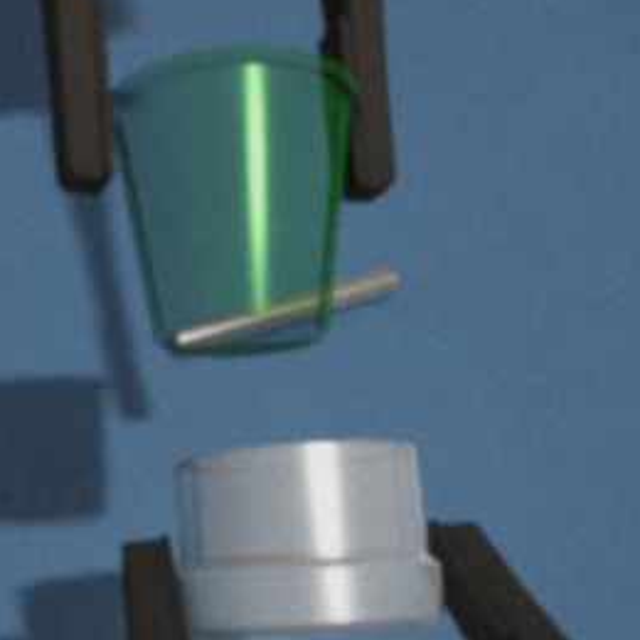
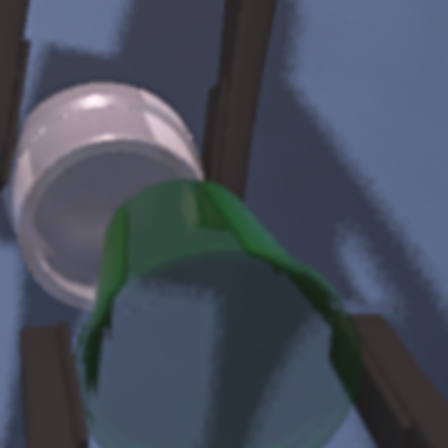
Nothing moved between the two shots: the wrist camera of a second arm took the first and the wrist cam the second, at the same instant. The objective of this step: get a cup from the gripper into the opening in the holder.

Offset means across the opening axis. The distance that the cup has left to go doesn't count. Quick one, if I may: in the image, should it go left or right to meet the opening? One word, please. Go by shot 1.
right
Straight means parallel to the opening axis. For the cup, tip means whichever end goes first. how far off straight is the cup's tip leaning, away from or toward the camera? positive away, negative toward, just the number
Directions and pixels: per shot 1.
-2°
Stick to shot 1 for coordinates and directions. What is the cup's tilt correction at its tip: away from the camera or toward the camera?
The tip needs 2° away from the camera.
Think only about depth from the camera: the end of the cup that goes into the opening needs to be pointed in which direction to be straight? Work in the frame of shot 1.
Away from the camera
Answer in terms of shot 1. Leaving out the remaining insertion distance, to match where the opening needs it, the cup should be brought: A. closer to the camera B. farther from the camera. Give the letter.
B
